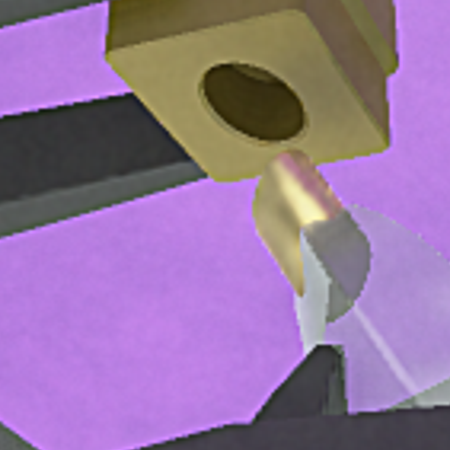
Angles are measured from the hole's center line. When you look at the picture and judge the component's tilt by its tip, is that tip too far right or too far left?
The tip is too far left.

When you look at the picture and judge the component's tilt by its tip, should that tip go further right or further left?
The tip should go further right.

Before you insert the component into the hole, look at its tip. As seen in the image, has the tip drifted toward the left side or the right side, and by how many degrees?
The left side, 29 degrees

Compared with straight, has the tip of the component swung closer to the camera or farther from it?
farther

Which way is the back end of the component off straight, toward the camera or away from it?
Toward the camera, by 8°.

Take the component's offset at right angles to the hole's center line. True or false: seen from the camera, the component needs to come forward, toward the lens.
False

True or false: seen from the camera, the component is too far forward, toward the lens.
True

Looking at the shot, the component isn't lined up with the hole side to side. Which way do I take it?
Left

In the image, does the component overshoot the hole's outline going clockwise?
Yes.

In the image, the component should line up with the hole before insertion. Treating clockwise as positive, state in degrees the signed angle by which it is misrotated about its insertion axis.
+26°
